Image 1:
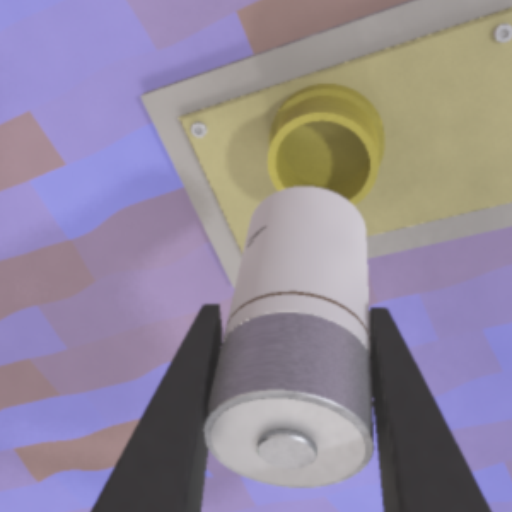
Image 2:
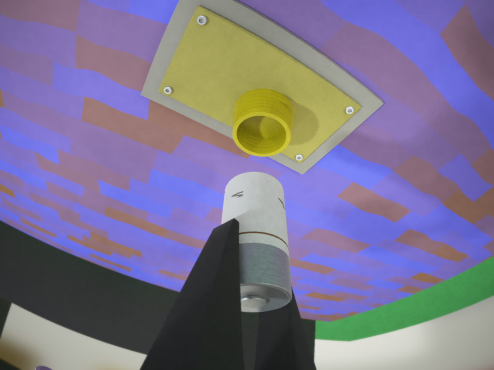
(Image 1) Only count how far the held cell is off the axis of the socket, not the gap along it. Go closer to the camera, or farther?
Farther.

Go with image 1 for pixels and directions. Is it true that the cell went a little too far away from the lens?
No

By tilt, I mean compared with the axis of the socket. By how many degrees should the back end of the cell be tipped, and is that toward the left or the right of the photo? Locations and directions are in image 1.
3°, toward the left.

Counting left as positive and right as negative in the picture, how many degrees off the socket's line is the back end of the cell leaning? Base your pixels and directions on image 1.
-3°

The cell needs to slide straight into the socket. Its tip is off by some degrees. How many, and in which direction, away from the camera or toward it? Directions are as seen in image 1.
7 degrees, toward the camera.
